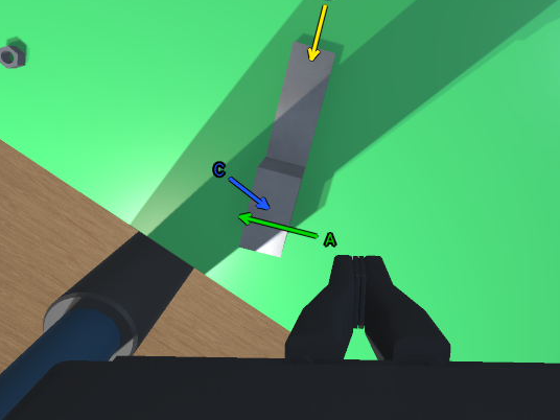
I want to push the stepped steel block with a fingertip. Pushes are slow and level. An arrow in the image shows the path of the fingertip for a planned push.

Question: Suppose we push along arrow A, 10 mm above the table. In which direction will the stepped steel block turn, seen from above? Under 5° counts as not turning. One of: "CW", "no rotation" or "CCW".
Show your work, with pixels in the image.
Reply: The push goes from (316, 236) to (240, 216).
In the image, it goes mostly left.
The center of mass is at (280, 178).
The push's line passes below the center of mass.
Pushing left, below the center of mass, turns it clockwise.
Answer: CW
